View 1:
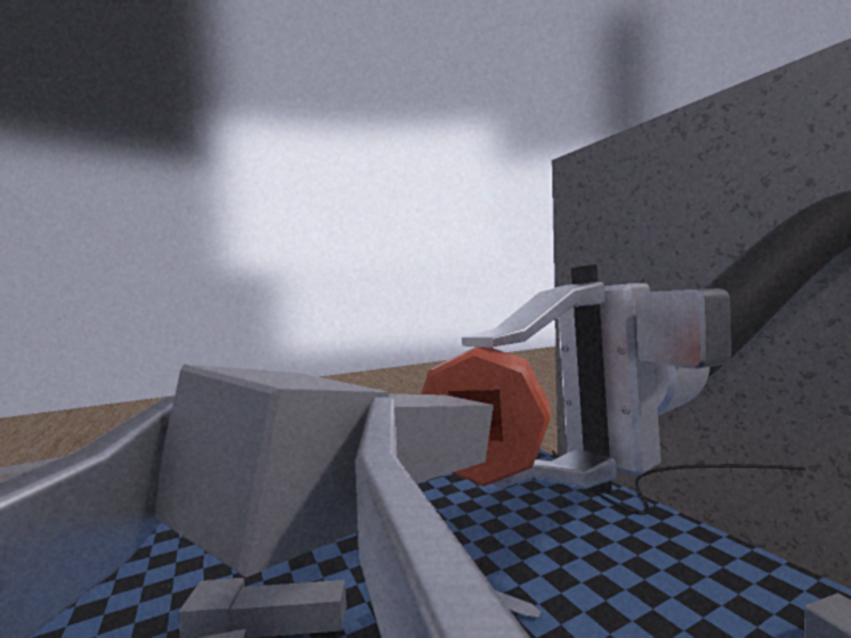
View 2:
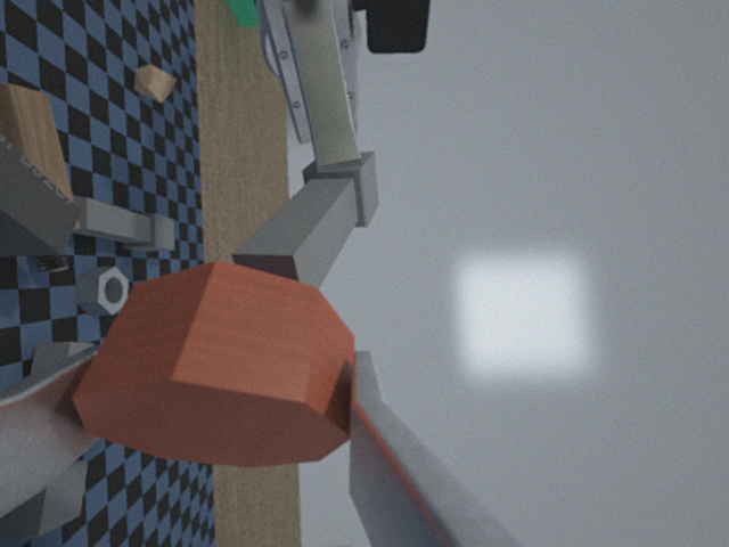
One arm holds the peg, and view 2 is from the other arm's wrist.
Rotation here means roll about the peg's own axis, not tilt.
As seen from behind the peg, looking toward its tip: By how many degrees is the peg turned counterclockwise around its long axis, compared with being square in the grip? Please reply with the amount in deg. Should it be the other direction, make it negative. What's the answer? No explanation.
-10

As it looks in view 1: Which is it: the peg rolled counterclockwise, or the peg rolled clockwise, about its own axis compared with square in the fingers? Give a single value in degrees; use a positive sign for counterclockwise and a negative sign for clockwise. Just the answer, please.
-10
